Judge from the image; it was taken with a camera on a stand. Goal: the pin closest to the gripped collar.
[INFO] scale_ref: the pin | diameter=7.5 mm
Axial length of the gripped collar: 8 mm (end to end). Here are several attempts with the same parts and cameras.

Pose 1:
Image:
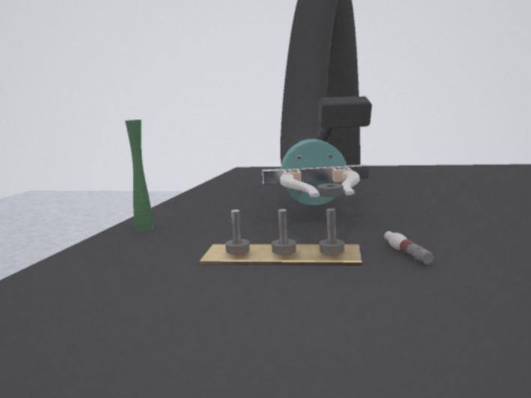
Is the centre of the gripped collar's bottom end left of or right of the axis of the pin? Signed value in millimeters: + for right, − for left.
0.0
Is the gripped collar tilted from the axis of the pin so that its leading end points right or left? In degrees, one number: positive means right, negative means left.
0
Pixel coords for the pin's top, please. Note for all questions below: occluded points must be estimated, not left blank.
[331, 209]
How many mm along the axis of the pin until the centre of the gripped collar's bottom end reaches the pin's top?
13.6 mm

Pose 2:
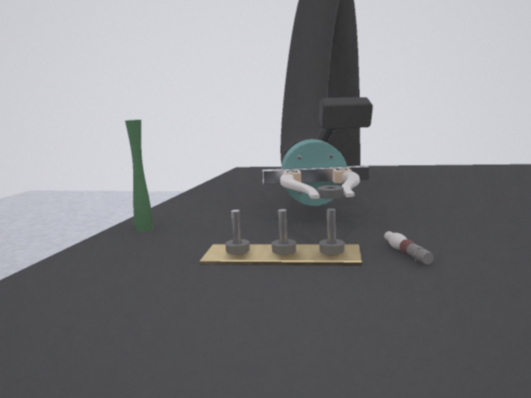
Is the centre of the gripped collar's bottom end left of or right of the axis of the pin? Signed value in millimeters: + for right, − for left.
0.1
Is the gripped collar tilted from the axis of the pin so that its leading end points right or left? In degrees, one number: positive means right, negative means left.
0
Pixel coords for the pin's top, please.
[331, 209]
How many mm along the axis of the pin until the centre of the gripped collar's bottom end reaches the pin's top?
12.0 mm

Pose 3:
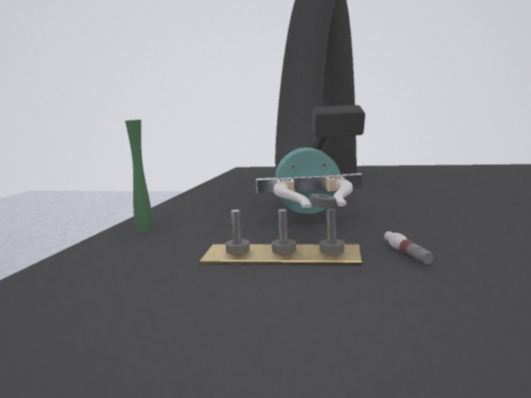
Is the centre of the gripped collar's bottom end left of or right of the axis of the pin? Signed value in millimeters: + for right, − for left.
-7.7
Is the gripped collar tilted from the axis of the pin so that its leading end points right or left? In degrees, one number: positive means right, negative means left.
-10
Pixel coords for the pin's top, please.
[331, 209]
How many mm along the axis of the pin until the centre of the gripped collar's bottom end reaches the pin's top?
4.4 mm

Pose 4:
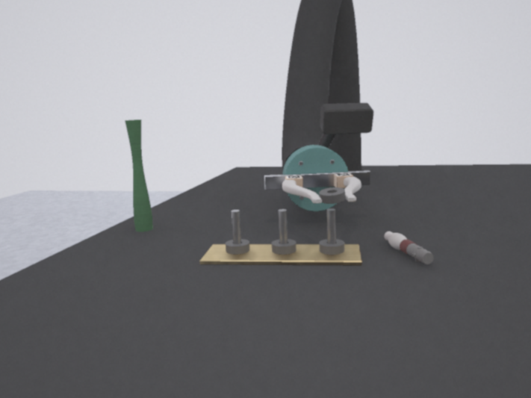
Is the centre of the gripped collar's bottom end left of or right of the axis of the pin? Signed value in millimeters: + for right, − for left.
1.9
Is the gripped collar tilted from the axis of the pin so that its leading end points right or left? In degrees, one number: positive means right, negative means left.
4
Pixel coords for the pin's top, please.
[331, 209]
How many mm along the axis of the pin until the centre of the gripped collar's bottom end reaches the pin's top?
8.6 mm

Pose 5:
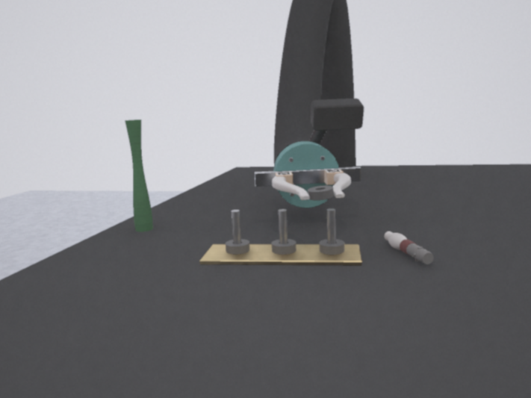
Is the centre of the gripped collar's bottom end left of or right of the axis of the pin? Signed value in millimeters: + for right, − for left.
-8.2
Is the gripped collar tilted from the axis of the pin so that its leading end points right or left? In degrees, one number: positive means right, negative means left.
5
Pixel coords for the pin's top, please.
[331, 209]
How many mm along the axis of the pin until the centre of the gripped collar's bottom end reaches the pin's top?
11.8 mm

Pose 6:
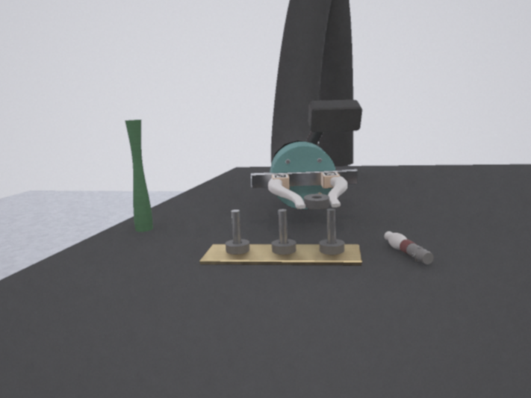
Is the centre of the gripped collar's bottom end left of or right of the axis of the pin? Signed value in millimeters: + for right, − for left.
-12.3
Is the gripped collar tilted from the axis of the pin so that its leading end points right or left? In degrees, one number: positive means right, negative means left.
-1
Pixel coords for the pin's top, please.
[331, 209]
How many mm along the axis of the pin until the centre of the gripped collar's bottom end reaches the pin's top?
4.7 mm

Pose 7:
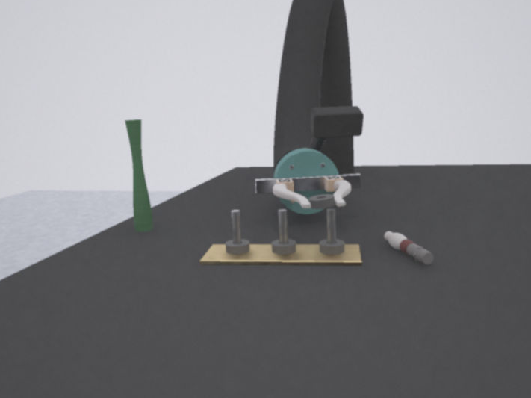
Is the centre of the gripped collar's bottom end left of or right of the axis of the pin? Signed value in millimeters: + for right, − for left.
-7.3
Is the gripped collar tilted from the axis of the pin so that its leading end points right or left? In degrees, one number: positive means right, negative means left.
5
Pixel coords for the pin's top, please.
[331, 209]
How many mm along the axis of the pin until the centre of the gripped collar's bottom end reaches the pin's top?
3.3 mm

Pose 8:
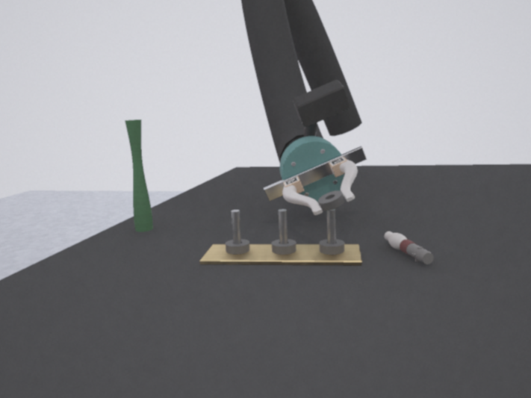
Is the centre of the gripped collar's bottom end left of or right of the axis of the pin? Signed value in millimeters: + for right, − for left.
2.0
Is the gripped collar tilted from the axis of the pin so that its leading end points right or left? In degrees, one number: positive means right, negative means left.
20
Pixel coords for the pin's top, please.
[331, 209]
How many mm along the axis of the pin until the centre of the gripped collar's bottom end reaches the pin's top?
4.2 mm
